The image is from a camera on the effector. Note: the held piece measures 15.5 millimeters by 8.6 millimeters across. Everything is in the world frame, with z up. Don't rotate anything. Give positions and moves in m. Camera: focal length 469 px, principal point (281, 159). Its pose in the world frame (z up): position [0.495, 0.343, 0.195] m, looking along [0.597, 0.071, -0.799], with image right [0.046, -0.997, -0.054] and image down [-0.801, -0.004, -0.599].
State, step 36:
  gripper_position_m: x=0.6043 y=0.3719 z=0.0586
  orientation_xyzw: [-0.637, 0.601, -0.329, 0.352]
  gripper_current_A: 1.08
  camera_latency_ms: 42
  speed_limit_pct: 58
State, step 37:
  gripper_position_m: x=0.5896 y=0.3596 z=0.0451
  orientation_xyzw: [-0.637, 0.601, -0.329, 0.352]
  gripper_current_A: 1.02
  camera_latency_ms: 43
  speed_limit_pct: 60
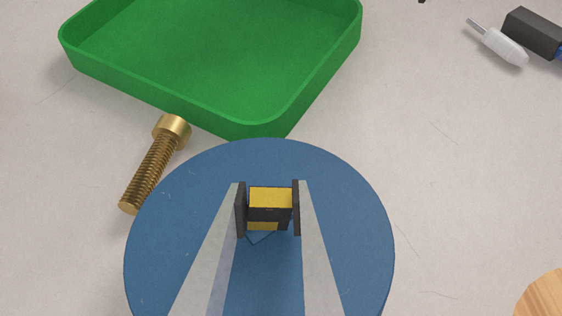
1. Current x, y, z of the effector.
x=0.5896 y=0.3596 z=0.0451

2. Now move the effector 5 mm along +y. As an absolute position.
x=0.5896 y=0.3646 z=0.0451

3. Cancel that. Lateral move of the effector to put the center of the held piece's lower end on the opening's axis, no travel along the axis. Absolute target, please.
x=0.5907 y=0.3609 z=0.0451
